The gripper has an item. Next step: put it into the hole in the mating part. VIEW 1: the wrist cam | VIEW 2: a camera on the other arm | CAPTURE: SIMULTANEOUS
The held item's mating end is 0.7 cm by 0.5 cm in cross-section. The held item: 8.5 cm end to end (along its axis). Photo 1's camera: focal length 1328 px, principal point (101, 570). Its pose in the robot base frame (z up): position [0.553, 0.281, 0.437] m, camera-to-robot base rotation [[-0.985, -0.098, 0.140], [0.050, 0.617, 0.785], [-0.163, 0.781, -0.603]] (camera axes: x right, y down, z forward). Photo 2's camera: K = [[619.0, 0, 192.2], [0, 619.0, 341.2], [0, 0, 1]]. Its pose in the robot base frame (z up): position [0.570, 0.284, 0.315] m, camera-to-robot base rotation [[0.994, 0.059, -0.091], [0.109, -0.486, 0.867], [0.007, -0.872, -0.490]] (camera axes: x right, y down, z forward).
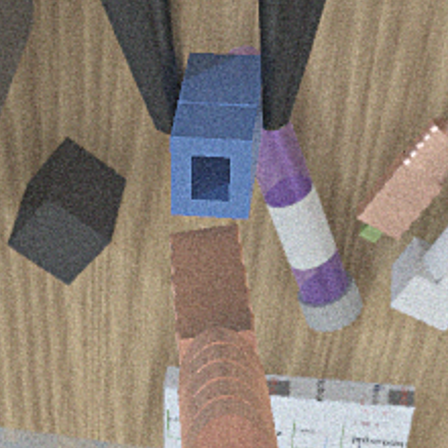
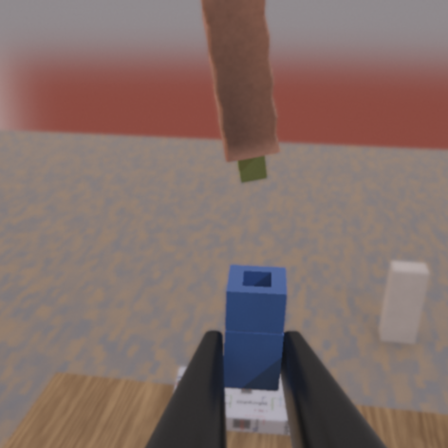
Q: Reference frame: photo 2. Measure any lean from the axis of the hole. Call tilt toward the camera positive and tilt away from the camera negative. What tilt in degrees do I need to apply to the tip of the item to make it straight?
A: +13°

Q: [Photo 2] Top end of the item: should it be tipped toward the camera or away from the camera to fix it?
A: away

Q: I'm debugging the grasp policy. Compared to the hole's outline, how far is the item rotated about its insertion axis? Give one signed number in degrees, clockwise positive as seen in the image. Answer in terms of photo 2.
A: -8°

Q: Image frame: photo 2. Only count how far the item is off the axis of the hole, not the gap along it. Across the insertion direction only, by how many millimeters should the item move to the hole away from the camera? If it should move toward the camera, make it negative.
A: +0.8 mm

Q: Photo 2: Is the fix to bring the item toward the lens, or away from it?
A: Away from the lens, 0.8 mm.

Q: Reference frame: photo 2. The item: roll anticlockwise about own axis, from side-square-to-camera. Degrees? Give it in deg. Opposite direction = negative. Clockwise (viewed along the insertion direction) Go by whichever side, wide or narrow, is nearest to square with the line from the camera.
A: 3

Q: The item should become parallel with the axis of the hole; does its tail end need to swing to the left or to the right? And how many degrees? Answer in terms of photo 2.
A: right, 9°

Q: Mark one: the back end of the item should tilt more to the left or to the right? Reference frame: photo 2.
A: right
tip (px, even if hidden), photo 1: (208, 269)
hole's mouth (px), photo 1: (210, 178)
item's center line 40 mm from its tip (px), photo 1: (225, 416)
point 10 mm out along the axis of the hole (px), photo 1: (202, 218)
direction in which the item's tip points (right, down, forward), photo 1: [0.01, -0.62, 0.78]
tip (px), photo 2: (252, 172)
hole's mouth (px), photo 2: (257, 278)
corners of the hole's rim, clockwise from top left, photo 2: (243, 270), (271, 272), (271, 287), (242, 285)
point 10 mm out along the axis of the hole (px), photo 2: (260, 233)
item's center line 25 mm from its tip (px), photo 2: (235, 36)
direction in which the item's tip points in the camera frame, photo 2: [0.18, 0.73, 0.66]
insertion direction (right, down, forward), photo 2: [-0.01, 0.87, 0.49]
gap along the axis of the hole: 22.6 mm
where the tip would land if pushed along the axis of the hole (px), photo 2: (246, 279)
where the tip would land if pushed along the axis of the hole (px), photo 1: (225, 175)
